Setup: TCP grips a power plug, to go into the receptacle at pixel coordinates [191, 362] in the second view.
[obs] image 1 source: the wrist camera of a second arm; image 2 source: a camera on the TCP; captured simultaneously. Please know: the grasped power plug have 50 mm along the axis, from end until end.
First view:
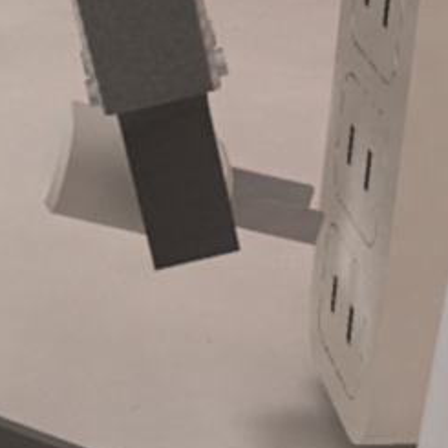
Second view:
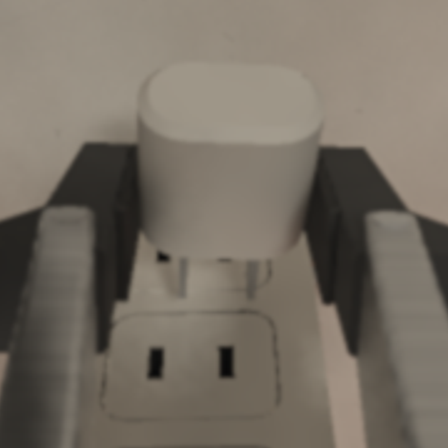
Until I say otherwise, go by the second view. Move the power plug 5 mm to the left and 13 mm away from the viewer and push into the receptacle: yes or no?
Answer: No. That move goes the wrong way. Swing the power plug's back end 4° to the left and 12° away from the viewer, pivoting on its tip. Shift the power plug 5 mm to the left and 13 mm toward the viewer. Then slide it straight in.
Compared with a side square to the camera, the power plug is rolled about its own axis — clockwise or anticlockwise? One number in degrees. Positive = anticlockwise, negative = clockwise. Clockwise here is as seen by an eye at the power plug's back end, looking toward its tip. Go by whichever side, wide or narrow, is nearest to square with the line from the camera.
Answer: 4
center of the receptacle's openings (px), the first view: (359, 157)
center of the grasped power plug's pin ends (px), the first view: (315, 215)
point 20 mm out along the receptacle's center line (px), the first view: (250, 156)
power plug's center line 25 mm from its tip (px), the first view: (185, 184)
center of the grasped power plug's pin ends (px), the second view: (216, 286)
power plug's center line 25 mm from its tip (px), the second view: (223, 202)
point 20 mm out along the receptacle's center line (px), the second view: (186, 281)
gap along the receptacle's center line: 6 mm
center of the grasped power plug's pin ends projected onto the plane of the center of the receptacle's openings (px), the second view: (217, 307)
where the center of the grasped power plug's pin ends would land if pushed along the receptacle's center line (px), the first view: (345, 215)
